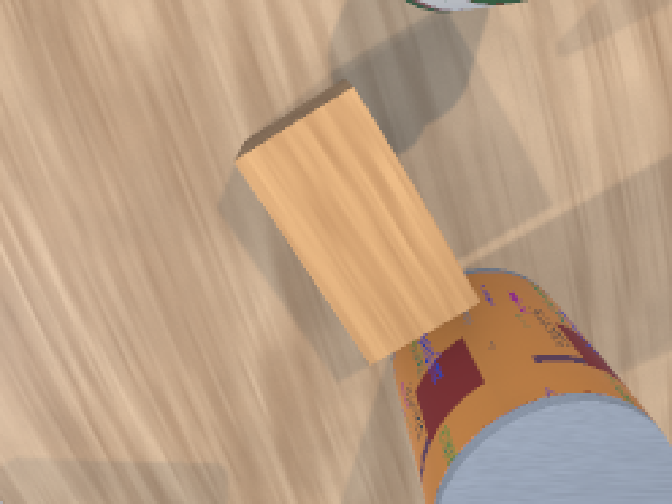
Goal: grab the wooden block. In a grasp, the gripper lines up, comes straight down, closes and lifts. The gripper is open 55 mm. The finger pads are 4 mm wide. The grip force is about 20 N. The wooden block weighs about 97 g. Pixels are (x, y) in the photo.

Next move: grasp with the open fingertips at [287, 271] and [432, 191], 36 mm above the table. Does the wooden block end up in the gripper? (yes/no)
yes
